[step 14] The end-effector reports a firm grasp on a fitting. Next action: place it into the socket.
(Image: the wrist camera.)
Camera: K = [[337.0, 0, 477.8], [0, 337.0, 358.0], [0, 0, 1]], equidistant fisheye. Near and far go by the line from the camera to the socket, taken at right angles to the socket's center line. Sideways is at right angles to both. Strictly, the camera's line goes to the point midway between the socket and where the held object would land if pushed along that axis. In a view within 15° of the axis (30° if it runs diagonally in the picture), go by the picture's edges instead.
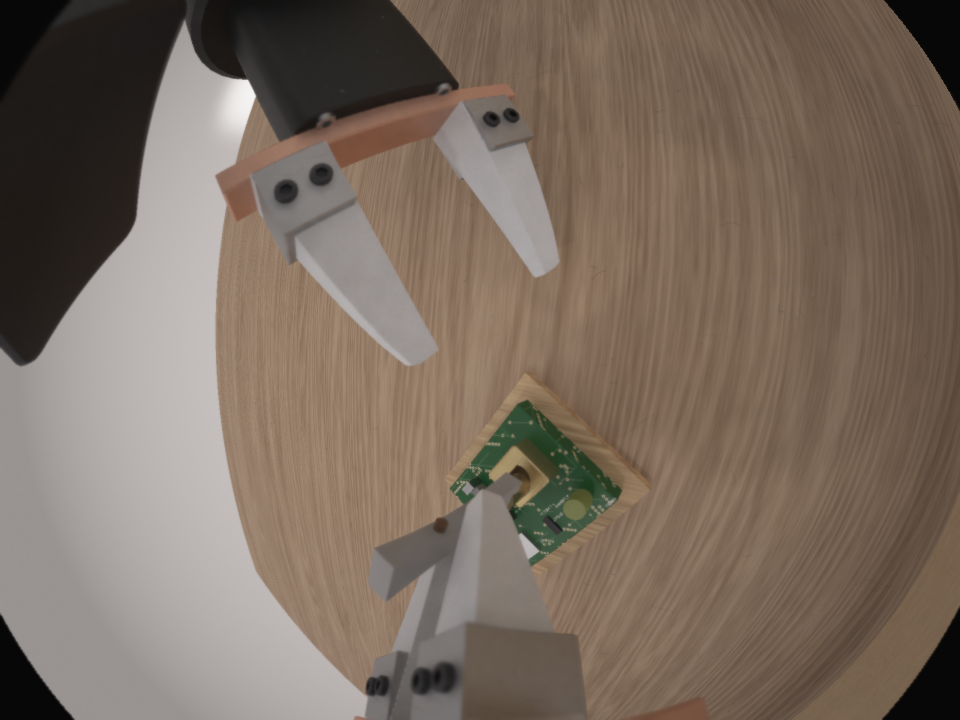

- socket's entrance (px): (516, 478)

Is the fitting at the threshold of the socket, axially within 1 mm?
yes
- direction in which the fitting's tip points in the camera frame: [0.57, -0.06, 0.82]
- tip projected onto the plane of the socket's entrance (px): (519, 484)
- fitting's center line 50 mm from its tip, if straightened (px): (409, 566)
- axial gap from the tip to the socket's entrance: 0 mm
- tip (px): (519, 484)
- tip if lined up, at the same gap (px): (516, 478)

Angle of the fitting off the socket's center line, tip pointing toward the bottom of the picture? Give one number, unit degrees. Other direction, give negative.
1

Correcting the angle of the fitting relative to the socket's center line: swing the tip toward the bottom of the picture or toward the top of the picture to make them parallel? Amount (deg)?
up, 1°
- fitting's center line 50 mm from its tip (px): (406, 561)

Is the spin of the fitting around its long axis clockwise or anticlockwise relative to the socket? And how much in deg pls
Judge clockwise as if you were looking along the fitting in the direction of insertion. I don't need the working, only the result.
anticlockwise, 17°

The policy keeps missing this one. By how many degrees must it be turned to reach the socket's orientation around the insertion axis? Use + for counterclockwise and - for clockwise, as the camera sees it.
-17°
